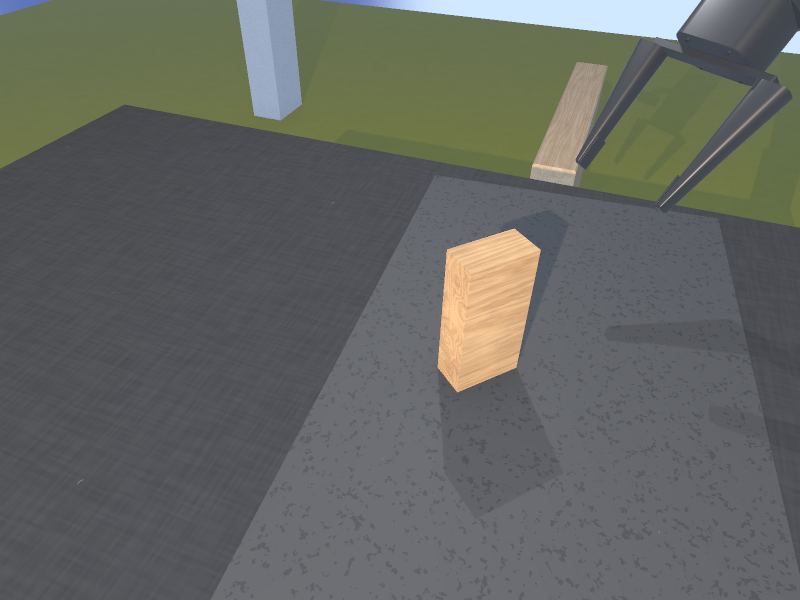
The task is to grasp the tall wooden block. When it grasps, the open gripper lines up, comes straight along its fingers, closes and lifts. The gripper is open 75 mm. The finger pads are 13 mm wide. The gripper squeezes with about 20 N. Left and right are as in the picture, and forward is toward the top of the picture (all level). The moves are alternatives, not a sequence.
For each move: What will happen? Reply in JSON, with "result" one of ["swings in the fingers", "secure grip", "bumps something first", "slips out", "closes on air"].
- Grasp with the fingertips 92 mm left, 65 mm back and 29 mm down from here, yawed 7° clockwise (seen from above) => {"result": "secure grip"}
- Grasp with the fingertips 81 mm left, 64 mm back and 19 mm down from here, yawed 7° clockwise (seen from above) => {"result": "secure grip"}
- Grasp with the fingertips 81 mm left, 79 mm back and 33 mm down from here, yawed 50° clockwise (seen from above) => {"result": "slips out"}
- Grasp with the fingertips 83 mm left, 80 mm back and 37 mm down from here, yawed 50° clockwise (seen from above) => {"result": "slips out"}
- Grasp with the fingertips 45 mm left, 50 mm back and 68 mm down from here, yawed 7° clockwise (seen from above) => {"result": "closes on air"}
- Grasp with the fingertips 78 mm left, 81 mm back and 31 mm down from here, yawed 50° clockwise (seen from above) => {"result": "slips out"}
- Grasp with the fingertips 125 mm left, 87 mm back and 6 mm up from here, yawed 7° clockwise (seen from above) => {"result": "closes on air"}
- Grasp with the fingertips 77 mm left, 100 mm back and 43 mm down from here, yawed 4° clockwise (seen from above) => {"result": "bumps something first"}
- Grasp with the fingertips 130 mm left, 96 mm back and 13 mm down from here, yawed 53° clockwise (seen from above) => {"result": "bumps something first"}
